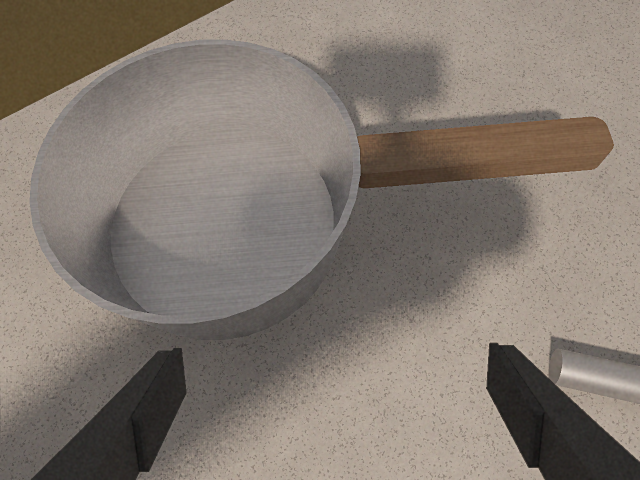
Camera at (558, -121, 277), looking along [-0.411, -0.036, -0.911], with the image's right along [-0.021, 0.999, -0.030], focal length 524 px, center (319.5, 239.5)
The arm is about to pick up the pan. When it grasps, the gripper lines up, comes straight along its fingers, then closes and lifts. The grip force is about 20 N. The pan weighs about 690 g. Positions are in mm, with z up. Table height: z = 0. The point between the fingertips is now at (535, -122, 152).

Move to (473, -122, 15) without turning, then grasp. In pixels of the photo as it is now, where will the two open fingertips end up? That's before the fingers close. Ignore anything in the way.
(269, 299) and (405, 296)

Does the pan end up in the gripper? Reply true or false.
false

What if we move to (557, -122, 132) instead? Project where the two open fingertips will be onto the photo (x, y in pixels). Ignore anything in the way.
(195, 472) and (475, 469)

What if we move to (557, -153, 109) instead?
(110, 469) and (349, 466)

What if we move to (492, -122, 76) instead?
(248, 297) and (425, 294)

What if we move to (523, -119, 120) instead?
(229, 349) and (465, 345)
